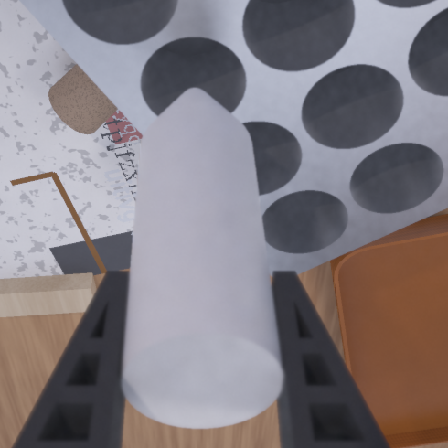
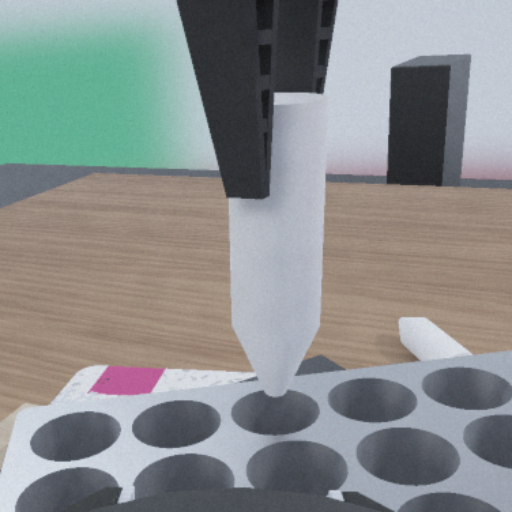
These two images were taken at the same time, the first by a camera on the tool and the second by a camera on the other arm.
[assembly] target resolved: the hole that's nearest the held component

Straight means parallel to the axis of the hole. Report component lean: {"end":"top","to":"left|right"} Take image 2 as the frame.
{"end":"top","to":"right"}

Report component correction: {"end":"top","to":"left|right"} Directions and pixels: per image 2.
{"end":"top","to":"left"}

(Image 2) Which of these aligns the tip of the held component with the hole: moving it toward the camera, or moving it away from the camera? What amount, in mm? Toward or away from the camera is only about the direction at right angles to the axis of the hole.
0 mm
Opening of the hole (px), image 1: (193, 84)
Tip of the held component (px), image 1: (194, 98)
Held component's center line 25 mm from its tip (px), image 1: (196, 154)
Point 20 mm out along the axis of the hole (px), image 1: (196, 128)
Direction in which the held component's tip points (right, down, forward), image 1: [-0.02, -0.66, 0.75]
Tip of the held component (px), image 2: (275, 391)
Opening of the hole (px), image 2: (275, 410)
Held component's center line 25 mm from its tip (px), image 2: (275, 320)
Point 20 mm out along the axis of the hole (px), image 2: (272, 356)
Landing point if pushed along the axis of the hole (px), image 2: (276, 411)
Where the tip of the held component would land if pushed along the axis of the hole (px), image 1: (193, 83)
